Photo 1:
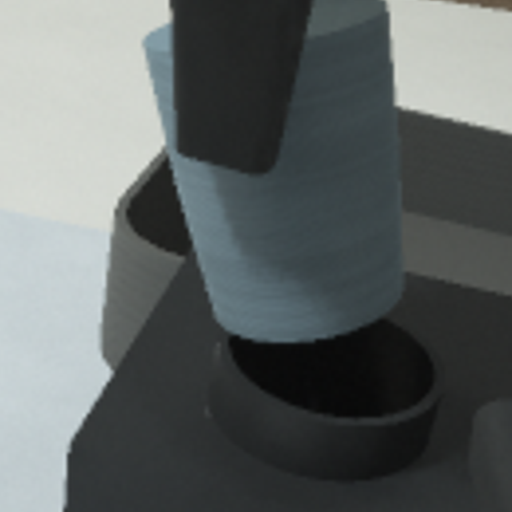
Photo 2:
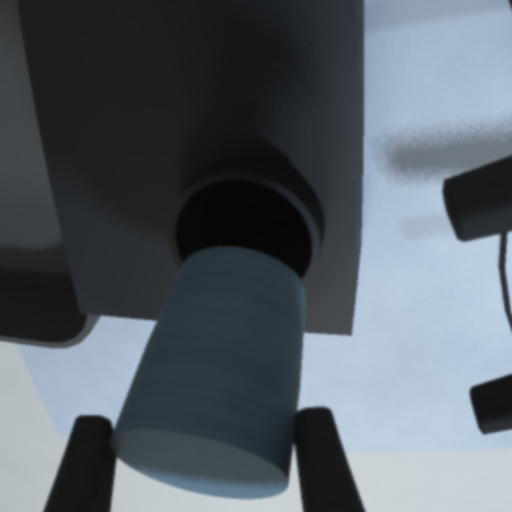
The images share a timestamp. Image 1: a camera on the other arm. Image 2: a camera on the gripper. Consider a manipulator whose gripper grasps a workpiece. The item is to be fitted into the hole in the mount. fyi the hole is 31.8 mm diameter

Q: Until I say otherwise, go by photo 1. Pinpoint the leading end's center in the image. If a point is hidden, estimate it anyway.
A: (308, 296)
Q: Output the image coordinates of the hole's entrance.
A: (332, 354)
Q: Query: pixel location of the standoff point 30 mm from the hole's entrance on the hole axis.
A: (373, 176)
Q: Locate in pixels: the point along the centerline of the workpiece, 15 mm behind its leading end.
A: (293, 201)
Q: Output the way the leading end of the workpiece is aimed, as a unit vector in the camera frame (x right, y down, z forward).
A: [0.14, 0.95, 0.28]
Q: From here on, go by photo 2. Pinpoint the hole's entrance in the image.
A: (242, 244)
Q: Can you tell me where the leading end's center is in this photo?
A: (242, 289)
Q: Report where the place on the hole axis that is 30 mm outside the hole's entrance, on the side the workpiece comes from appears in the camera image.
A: (207, 325)
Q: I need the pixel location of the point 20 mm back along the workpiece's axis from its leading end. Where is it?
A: (222, 369)
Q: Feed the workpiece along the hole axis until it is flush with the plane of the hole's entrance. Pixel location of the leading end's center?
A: (251, 264)
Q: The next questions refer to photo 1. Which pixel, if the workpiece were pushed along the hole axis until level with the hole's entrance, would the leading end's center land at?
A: (296, 352)
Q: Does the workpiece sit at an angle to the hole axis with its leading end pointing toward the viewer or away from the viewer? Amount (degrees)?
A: 2 deg toward
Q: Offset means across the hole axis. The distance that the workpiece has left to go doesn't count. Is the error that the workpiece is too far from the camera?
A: No
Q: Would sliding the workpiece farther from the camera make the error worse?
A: No
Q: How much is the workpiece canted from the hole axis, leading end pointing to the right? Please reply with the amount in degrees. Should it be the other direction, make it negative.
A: 19
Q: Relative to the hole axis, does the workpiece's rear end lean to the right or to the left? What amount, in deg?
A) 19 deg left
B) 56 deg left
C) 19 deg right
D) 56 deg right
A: A
